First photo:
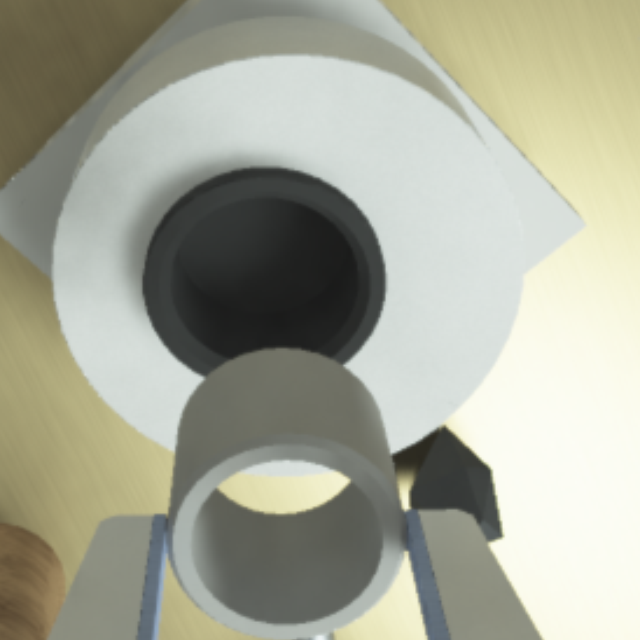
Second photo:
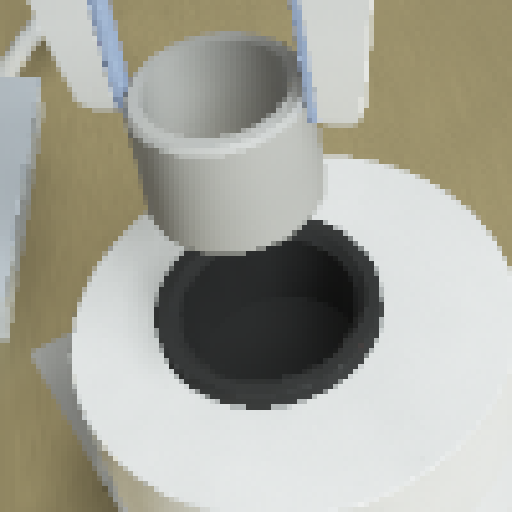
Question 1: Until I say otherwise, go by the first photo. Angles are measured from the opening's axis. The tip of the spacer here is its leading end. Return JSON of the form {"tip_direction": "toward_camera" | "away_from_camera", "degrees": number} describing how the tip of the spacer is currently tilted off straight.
{"tip_direction": "away_from_camera", "degrees": 4}
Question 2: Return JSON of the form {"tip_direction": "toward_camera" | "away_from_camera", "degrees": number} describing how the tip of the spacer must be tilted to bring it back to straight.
{"tip_direction": "toward_camera", "degrees": 4}
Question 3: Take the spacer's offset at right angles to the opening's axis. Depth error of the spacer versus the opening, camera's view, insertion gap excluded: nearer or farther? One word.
farther
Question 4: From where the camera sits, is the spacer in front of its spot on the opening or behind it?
behind
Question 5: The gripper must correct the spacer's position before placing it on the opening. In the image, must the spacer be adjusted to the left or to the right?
To the left
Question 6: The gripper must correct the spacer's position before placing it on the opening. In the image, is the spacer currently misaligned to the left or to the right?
To the right
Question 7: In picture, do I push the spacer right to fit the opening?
No
